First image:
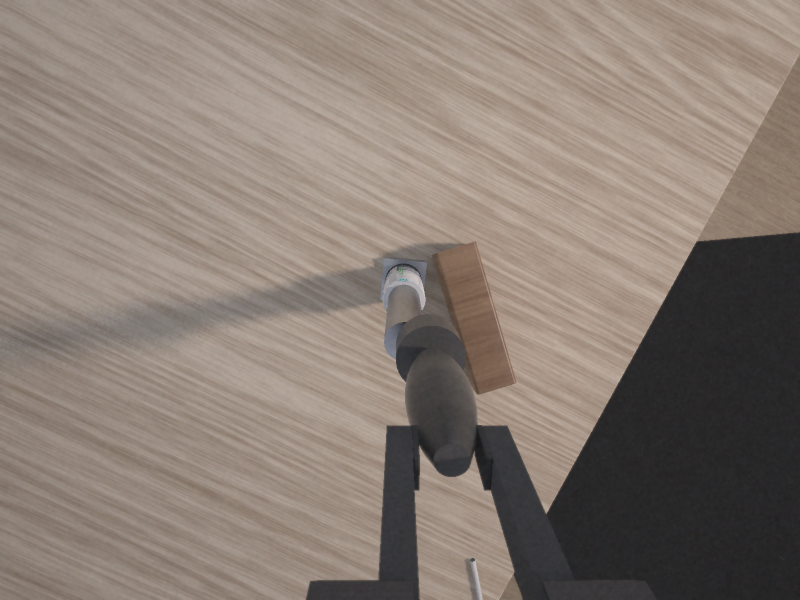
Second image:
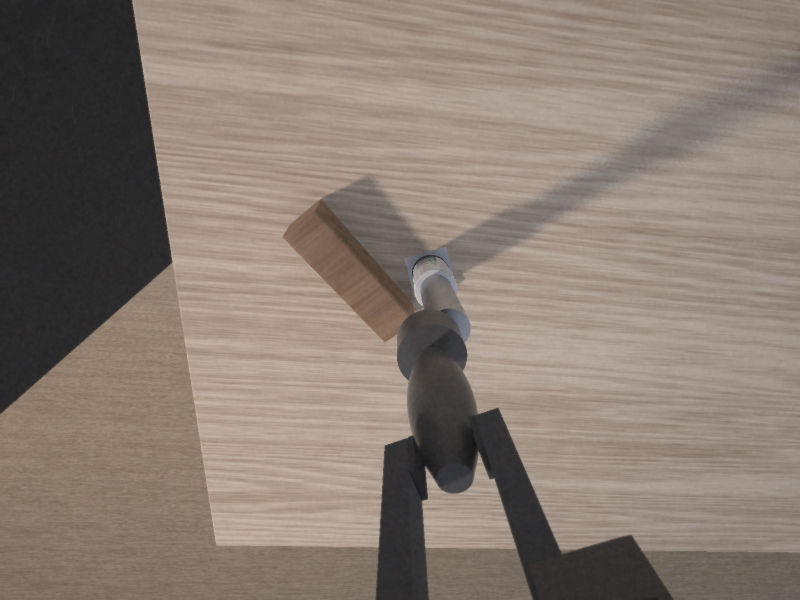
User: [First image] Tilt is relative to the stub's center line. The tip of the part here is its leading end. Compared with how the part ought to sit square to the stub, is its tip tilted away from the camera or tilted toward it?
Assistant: Away from the camera

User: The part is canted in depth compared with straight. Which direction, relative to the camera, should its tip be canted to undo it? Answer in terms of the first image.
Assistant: Toward the camera

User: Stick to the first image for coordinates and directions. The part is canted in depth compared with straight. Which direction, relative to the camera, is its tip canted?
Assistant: Away from the camera

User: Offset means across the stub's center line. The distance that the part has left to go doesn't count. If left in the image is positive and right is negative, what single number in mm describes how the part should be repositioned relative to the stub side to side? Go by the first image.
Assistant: +9.6 mm

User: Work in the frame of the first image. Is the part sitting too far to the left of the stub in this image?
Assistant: No

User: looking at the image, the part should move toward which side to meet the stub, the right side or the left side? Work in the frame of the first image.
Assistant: the left side
